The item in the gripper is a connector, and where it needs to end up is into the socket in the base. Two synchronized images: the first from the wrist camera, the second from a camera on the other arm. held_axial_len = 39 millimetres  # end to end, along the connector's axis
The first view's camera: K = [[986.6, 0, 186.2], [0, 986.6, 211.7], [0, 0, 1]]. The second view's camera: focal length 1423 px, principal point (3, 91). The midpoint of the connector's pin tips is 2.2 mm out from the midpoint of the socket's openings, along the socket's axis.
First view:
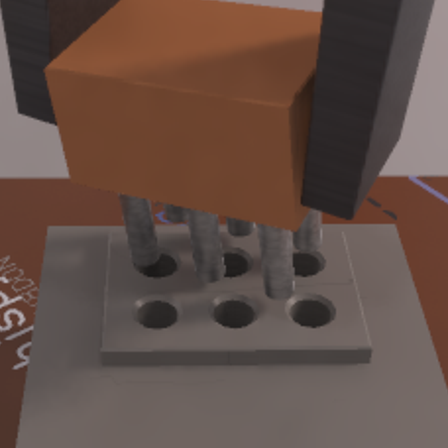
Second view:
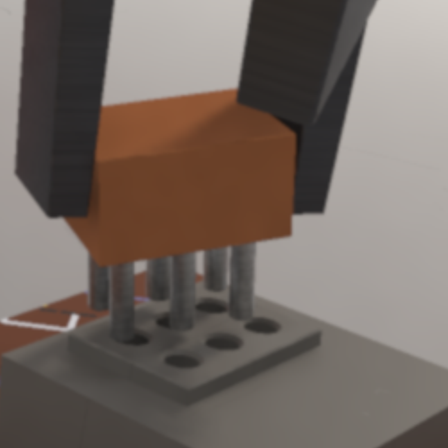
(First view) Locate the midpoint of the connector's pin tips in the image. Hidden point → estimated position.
(226, 249)
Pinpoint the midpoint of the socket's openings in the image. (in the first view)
(231, 285)
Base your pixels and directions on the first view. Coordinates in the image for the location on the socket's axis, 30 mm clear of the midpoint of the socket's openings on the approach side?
(239, 126)
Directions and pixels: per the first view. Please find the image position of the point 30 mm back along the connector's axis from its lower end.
(206, 94)
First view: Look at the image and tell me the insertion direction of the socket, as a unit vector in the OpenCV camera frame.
[-0.01, 0.80, 0.60]
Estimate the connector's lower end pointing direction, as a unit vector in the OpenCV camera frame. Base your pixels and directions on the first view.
[0.12, 0.78, 0.61]
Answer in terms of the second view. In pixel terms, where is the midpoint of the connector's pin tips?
(170, 310)
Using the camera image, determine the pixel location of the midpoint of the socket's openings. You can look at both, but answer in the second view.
(197, 330)
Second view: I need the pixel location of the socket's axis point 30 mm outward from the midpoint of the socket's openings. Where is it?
(211, 179)
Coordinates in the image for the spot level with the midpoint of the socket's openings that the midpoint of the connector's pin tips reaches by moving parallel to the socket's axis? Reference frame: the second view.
(169, 320)
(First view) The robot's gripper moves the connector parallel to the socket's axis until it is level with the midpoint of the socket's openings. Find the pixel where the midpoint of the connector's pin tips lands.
(225, 260)
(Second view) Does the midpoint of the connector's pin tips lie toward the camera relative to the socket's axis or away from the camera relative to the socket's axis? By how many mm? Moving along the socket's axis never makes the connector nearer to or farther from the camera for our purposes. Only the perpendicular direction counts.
away, 3.3 mm
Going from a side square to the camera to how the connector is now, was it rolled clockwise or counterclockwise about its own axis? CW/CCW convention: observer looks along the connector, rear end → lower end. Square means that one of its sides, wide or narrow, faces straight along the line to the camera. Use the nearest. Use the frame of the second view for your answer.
counterclockwise
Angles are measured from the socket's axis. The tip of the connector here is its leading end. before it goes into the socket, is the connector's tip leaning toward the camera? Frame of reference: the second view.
no
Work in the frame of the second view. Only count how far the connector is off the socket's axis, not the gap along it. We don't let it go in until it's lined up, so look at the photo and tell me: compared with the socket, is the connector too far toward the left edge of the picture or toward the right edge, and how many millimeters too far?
Toward the left edge, 5.5 mm
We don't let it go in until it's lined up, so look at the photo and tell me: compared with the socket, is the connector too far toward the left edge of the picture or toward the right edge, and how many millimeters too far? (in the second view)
Toward the left edge, 5.5 mm
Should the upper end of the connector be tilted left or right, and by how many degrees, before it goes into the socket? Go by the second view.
Right, 4 degrees
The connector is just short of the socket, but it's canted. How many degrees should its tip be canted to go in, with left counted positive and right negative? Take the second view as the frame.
+4°
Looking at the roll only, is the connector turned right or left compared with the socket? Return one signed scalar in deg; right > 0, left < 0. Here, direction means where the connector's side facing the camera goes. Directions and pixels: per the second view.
-28
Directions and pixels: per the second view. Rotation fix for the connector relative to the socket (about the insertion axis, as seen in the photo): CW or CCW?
CCW
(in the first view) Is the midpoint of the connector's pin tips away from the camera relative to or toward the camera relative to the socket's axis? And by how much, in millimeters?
away, 6.3 mm
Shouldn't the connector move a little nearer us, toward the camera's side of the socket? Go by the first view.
Yes
